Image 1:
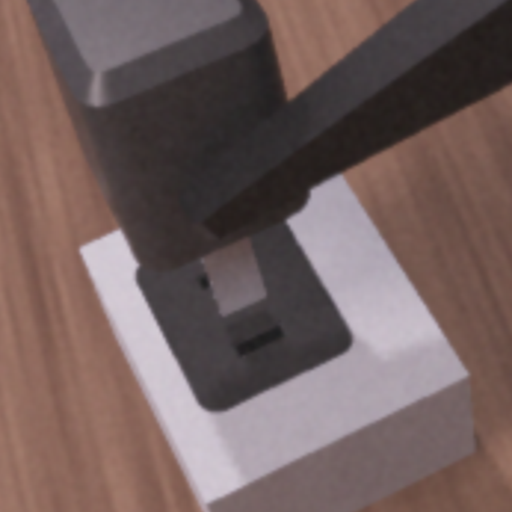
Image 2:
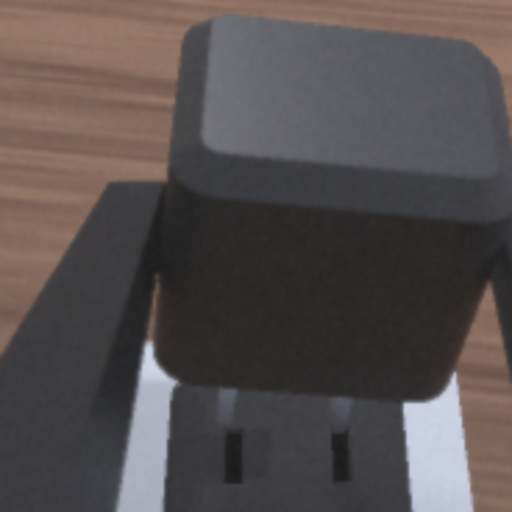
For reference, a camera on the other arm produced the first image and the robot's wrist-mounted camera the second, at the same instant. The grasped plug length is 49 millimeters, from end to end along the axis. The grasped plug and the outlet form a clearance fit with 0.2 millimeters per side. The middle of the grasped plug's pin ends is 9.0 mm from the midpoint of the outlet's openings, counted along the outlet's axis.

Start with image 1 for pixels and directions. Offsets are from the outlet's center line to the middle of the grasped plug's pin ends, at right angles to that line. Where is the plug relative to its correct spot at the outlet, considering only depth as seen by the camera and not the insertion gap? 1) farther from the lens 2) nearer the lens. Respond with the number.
2

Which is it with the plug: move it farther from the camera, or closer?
Move it farther from the camera, 0.8 mm.

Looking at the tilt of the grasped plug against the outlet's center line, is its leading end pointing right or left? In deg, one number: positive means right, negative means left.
1.5

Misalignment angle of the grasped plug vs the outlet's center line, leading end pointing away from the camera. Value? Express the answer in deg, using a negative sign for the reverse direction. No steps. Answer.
-7.9

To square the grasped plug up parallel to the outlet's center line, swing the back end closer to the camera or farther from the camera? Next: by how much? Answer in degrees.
closer, 7.9 degrees

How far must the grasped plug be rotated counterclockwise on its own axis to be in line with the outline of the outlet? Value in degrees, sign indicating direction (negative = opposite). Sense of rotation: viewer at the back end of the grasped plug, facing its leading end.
1.2
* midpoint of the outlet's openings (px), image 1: (241, 305)
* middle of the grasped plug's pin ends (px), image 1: (226, 274)
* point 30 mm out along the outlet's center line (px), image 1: (203, 169)
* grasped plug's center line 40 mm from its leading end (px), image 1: (153, 44)
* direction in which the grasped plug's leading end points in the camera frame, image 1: [0.05, 0.57, 0.82]
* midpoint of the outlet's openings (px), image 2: (287, 455)
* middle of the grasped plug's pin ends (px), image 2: (280, 406)
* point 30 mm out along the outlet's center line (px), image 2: (283, 297)
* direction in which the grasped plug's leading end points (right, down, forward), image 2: [-0.14, 0.72, 0.68]
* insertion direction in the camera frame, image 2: [0.00, 0.72, 0.69]
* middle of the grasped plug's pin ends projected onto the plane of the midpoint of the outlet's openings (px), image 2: (281, 448)
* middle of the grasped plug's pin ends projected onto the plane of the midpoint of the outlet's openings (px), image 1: (237, 311)
